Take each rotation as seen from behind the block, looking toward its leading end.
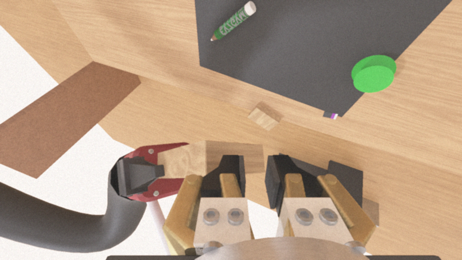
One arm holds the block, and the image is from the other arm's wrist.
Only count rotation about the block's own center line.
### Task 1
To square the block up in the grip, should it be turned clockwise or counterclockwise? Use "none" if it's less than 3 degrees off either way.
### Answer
clockwise

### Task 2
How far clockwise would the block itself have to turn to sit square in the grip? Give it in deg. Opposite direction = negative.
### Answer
8
